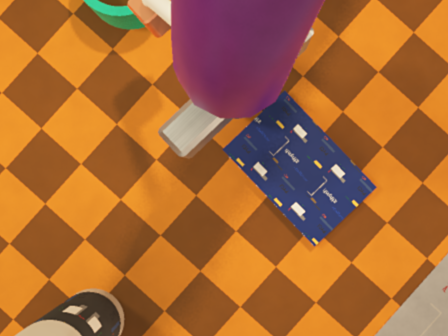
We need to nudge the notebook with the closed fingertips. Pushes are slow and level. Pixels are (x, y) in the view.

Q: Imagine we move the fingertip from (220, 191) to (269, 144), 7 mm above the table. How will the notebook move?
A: It slides, and turns clockwise by about 25° (seen from above).
